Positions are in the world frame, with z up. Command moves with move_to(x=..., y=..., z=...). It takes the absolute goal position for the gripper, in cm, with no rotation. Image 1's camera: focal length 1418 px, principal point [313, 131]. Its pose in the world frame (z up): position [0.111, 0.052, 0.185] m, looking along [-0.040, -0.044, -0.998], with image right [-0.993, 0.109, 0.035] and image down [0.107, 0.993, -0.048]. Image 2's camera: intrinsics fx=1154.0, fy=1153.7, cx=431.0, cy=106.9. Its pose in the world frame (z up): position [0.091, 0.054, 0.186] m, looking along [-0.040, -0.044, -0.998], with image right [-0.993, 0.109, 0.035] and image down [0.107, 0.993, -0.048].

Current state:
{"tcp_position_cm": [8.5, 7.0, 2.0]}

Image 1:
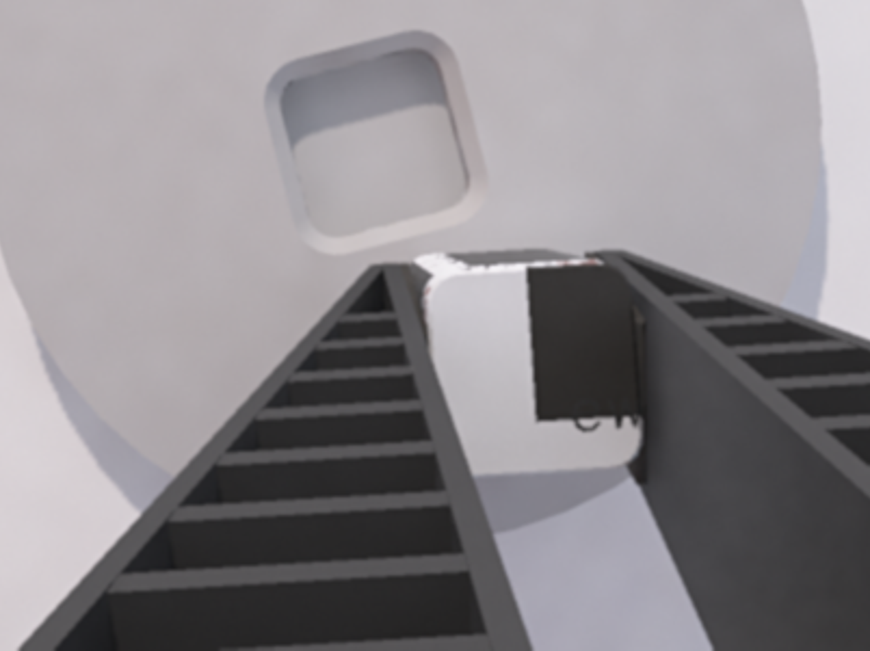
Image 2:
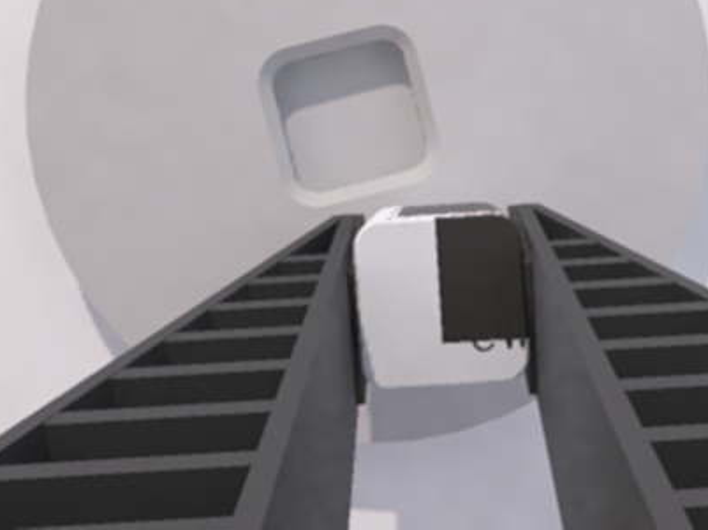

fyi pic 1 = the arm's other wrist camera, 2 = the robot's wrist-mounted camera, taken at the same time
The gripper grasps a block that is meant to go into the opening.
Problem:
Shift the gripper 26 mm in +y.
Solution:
move_to(x=8.5, y=9.6, z=2.0)
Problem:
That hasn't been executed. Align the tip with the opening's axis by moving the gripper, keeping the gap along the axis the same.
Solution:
move_to(x=9.6, y=4.5, z=2.0)
